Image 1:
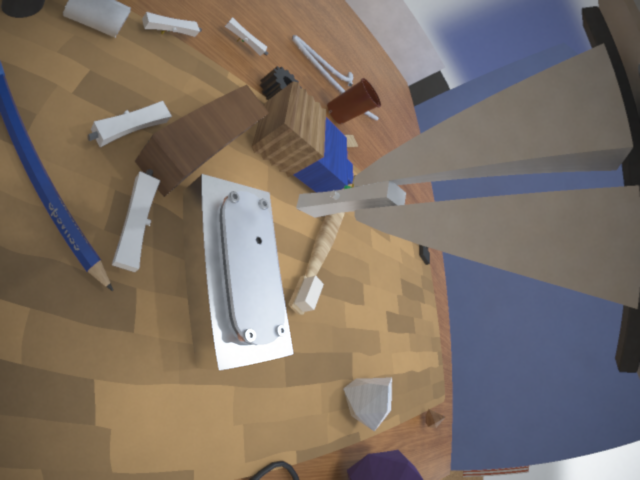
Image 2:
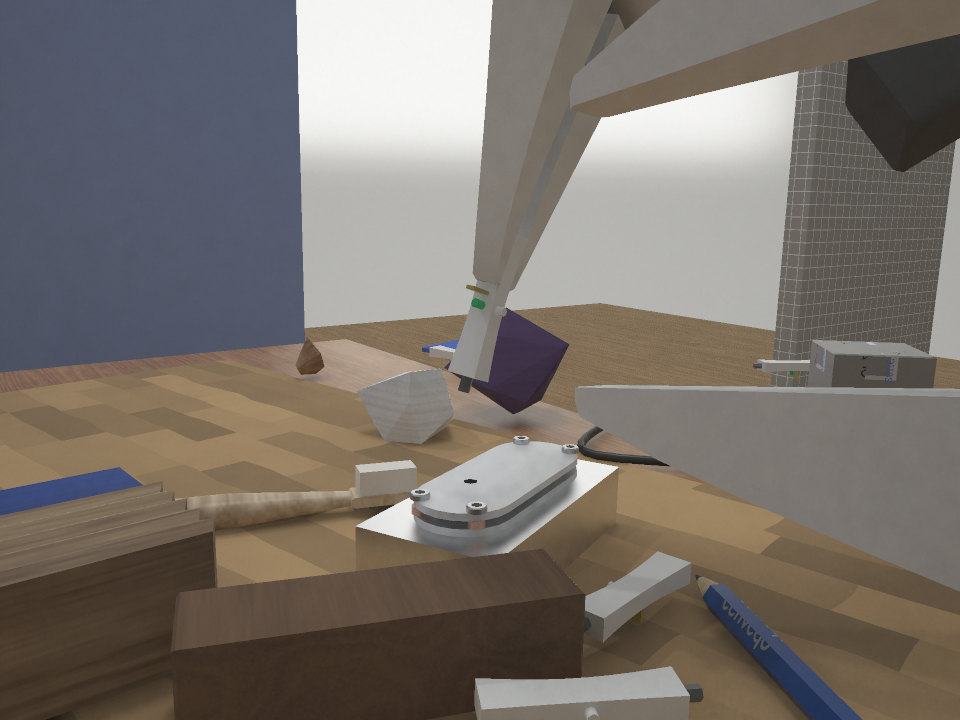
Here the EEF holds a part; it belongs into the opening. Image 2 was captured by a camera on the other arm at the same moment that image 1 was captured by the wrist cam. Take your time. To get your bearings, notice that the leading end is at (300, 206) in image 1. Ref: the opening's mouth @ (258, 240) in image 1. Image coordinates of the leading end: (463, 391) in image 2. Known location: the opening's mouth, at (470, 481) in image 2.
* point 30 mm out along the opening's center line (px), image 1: (303, 220)
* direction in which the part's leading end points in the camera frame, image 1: [-0.70, 0.01, 0.72]
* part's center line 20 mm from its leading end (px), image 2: (481, 326)
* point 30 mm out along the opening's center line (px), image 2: (471, 386)
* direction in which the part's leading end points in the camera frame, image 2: [-0.27, 0.96, 0.00]
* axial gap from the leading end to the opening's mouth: 30 mm
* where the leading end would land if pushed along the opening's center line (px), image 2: (462, 487)
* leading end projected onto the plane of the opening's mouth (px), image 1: (256, 228)

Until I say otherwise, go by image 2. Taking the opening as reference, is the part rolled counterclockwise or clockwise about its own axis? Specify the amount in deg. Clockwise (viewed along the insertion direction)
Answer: Can't tell exactly from this view: somewhere between 35.0° clockwise and 3.0° clockwise. I'd look again from closer, or from another side.

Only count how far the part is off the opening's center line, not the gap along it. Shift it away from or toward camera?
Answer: Away

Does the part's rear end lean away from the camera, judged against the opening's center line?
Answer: yes

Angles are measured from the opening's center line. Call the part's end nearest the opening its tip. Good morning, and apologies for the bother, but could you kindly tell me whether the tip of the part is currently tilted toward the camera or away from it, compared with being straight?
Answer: Toward

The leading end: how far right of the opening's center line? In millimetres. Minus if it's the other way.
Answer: -2

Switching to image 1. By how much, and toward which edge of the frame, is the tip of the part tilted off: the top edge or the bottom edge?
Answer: 12.2° toward the top edge
